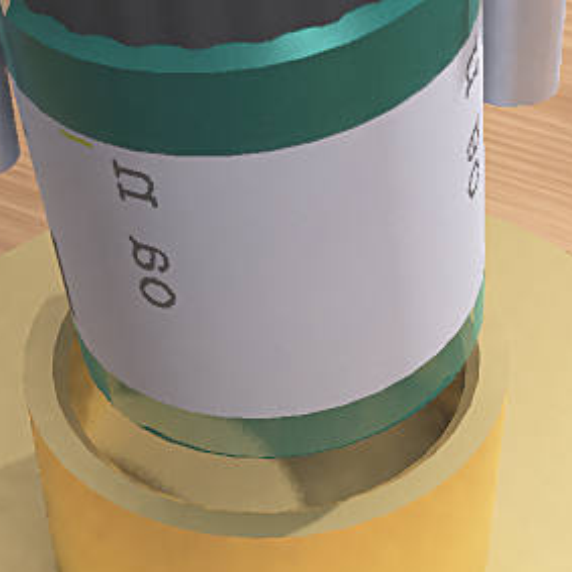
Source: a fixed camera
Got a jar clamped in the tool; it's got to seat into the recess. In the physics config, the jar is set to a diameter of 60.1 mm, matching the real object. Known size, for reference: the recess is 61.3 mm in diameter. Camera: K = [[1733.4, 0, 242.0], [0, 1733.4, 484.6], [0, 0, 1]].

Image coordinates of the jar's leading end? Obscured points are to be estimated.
(281,314)
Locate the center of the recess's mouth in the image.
(265,351)
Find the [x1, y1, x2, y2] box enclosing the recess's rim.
[66, 222, 465, 502]
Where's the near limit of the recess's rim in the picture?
(268,502)
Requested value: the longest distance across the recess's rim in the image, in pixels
400
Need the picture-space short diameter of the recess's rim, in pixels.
280
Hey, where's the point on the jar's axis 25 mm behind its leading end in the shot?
(263,184)
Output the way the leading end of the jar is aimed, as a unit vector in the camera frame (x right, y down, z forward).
[0.11, 0.64, 0.76]
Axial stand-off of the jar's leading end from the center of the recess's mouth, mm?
8.6 mm
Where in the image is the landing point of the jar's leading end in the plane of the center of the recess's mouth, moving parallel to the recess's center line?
(281,356)
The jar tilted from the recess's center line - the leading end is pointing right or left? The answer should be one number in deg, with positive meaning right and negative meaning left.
5
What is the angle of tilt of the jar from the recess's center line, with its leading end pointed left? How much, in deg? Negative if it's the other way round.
-5
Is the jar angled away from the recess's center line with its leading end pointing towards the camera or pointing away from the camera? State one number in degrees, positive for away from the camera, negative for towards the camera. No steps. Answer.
1
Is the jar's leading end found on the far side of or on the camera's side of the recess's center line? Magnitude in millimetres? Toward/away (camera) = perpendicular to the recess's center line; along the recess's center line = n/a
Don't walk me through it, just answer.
1.1 mm to the camera's side
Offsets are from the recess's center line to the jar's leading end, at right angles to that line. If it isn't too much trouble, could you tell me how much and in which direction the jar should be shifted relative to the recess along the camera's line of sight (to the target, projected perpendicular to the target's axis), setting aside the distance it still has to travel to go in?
1.1 mm away from the camera
